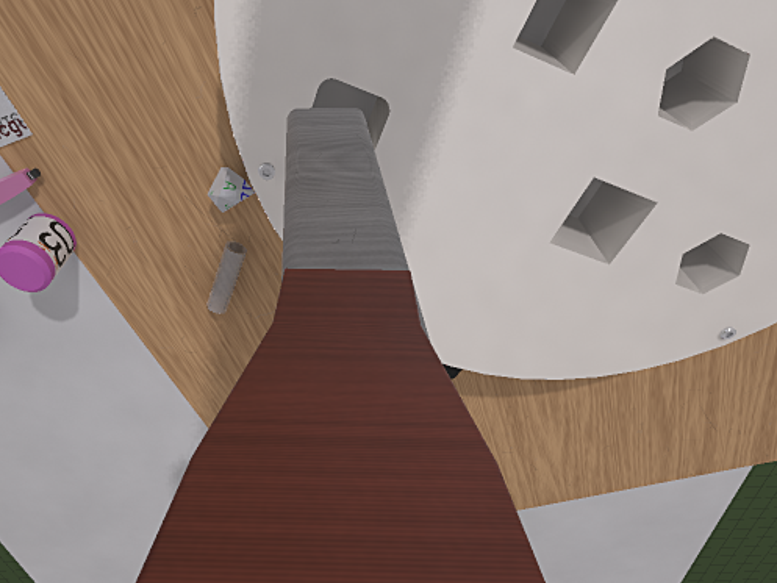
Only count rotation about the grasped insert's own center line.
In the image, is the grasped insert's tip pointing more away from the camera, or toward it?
Away
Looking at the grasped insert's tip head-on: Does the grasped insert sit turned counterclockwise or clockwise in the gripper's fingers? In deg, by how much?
0°
